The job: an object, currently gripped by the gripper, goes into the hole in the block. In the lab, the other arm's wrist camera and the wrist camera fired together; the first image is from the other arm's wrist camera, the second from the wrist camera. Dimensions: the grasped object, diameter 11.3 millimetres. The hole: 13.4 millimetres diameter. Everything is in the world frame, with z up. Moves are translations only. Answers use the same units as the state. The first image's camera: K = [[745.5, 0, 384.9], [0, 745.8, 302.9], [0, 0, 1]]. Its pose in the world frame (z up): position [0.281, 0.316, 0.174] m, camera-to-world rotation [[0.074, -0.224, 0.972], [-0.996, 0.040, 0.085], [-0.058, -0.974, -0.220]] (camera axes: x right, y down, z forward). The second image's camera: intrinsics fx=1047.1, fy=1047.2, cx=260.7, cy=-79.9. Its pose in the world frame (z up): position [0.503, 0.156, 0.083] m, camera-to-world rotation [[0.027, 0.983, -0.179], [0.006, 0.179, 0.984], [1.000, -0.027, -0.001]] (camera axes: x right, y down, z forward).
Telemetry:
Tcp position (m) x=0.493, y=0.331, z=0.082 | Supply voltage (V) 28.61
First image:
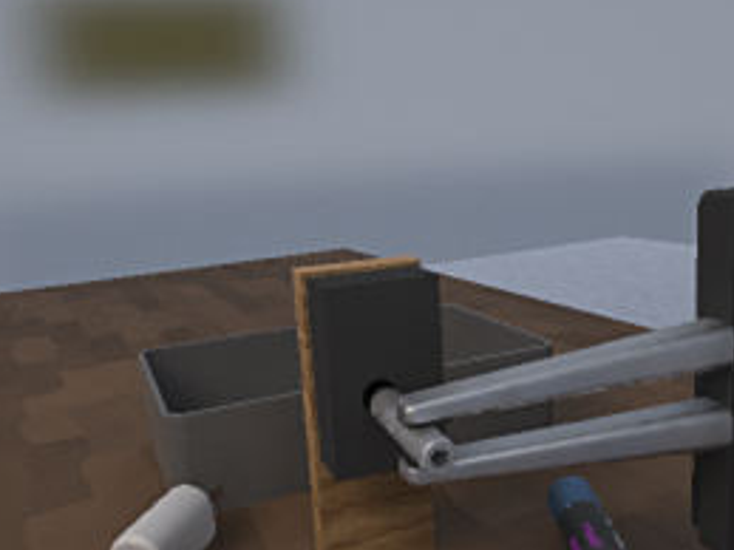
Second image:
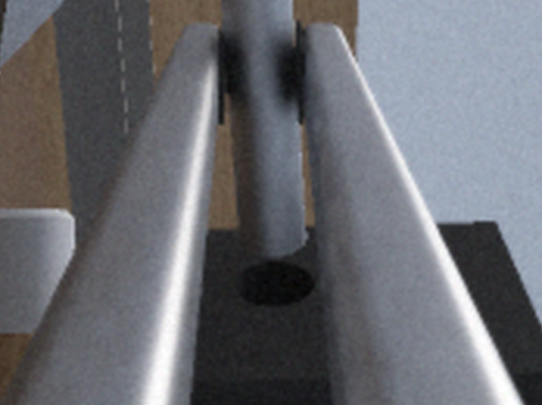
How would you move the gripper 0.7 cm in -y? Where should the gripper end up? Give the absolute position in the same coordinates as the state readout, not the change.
x=0.493, y=0.324, z=0.082
